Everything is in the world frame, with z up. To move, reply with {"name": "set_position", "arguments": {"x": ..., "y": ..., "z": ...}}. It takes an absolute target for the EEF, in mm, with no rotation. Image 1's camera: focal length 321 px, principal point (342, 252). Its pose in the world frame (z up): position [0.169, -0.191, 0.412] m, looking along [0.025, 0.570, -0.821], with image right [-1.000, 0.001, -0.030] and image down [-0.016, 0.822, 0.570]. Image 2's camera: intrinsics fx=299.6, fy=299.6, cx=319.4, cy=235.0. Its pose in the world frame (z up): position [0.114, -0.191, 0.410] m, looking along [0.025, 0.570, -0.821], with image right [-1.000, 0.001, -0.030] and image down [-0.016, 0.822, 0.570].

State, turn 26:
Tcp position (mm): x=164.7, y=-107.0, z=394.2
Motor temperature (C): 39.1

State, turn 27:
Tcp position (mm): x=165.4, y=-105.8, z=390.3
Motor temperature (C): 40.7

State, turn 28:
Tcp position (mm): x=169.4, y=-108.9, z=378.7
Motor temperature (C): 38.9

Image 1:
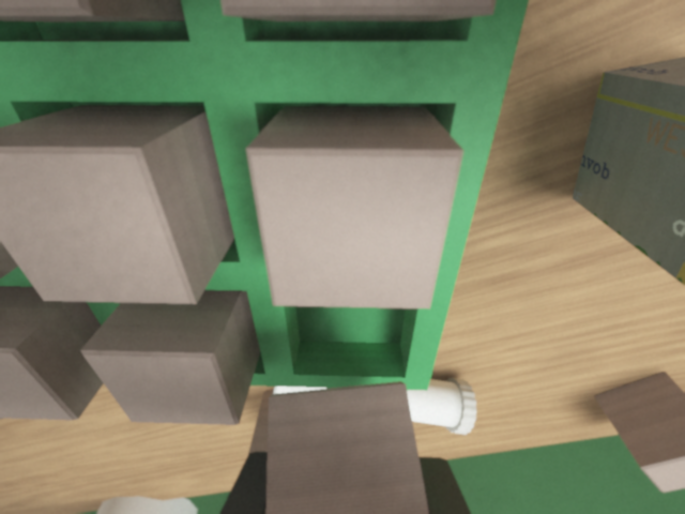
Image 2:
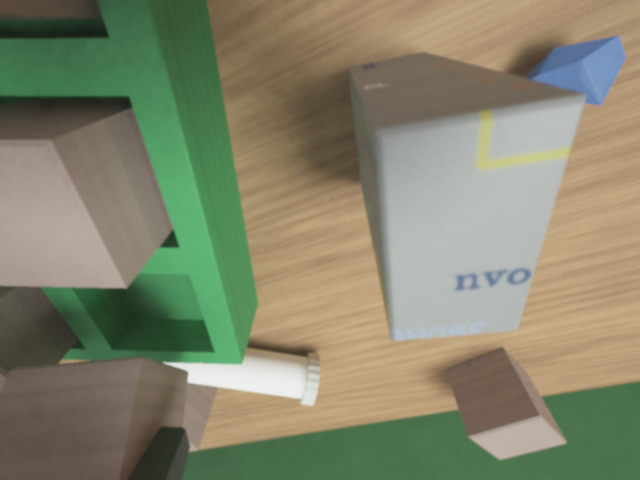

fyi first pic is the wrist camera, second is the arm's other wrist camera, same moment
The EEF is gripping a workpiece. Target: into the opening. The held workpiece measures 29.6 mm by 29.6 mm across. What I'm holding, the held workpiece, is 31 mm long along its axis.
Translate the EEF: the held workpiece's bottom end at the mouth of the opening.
{"name": "set_position", "arguments": {"x": 166.5, "y": -113.4, "z": 364.3}}
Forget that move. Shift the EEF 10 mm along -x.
{"name": "set_position", "arguments": {"x": 159.4, "y": -108.9, "z": 378.7}}
